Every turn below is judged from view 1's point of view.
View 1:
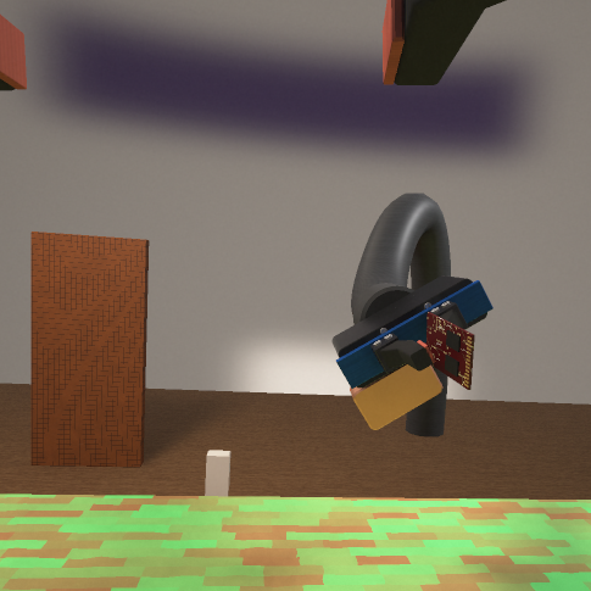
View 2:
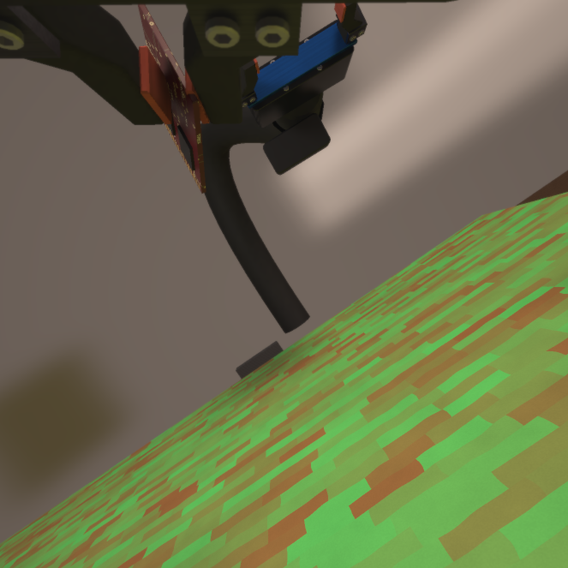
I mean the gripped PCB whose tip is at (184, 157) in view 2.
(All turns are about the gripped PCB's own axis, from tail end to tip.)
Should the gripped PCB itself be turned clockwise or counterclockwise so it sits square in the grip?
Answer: Counterclockwise
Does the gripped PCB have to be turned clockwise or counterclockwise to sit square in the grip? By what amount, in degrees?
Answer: Counterclockwise, 28°
